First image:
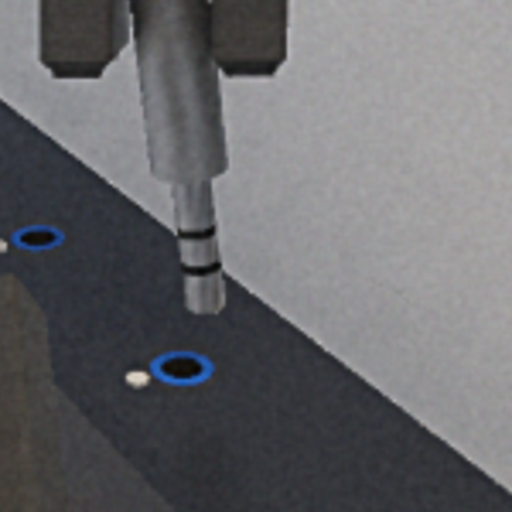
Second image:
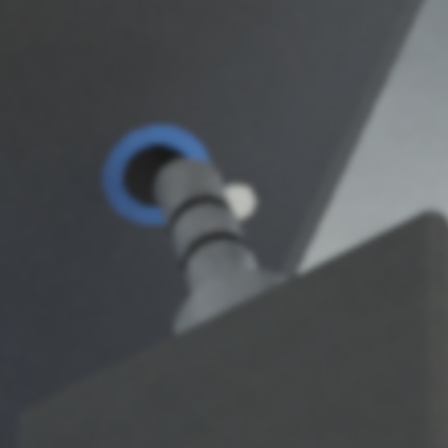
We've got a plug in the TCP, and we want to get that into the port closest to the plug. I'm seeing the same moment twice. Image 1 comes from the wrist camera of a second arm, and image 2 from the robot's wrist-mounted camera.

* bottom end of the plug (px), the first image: [206, 308]
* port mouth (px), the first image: [181, 368]
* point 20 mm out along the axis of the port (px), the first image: [180, 177]
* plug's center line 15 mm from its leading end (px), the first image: [188, 158]
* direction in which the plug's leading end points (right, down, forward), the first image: [0.17, 0.92, 0.35]
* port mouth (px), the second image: [157, 175]
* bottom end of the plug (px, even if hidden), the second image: [185, 182]
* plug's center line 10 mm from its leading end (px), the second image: [225, 284]
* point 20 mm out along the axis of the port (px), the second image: [224, 341]
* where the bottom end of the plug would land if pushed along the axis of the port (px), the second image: [161, 124]
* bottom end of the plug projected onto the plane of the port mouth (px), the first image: [206, 379]
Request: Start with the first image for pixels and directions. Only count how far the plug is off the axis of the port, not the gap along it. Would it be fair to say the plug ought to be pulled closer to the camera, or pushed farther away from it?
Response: pushed
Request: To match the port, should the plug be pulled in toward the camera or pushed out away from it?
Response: Pushed out
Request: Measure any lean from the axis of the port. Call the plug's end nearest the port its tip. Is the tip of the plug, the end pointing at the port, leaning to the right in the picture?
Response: Yes
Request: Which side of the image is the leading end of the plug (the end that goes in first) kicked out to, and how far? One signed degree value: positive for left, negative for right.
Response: -6°
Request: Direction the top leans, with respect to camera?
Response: Away from the camera.
